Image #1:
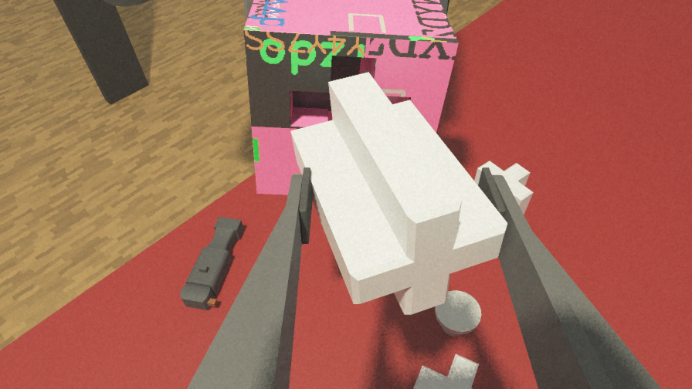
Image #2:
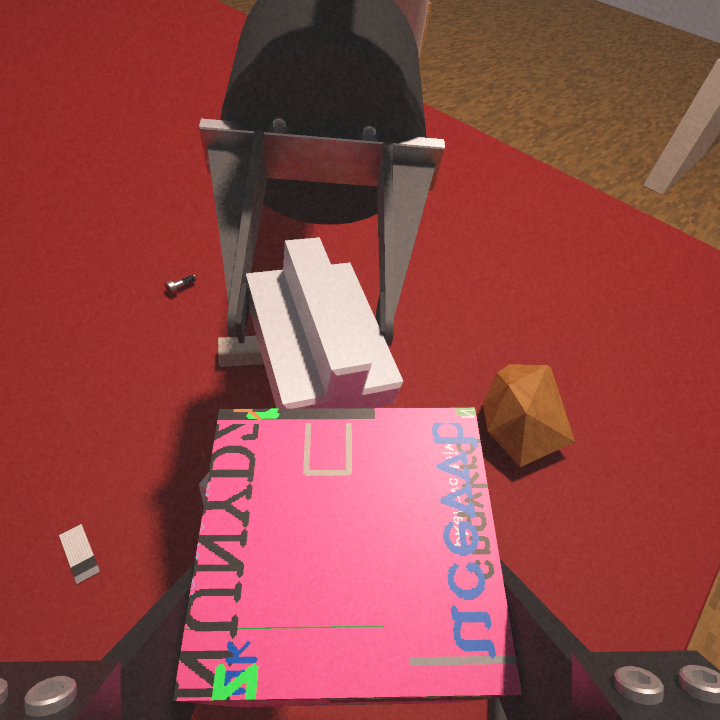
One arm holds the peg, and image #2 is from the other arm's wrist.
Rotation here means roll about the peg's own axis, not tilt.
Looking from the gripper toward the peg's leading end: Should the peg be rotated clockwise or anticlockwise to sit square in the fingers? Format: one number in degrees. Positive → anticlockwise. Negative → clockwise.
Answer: -4.5
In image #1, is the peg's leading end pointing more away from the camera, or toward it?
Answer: away
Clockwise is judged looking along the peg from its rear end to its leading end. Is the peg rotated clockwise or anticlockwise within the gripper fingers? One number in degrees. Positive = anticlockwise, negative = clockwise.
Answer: 4.5
